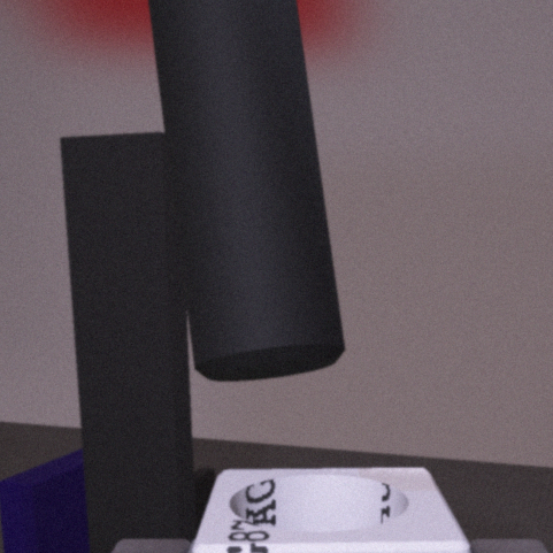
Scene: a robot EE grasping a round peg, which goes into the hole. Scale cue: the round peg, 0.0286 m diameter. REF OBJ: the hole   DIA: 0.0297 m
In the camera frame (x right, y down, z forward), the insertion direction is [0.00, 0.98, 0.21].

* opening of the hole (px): (319, 500)
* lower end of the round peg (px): (271, 370)
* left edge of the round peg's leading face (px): (207, 378)
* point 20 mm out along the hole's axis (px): (318, 381)
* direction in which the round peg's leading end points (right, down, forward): [0.14, 0.99, -0.07]
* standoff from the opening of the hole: 18 mm
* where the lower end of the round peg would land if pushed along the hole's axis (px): (273, 463)

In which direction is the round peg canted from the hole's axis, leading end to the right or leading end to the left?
right

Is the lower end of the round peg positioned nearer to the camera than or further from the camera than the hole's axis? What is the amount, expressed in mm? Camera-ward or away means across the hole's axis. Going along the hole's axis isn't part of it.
further, 23 mm

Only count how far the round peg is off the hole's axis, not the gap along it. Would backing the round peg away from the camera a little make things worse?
Yes

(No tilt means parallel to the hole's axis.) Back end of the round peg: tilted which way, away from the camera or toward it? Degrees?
Away from the camera, 17°

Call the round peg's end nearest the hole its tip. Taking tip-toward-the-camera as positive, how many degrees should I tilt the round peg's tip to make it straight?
-17 degrees
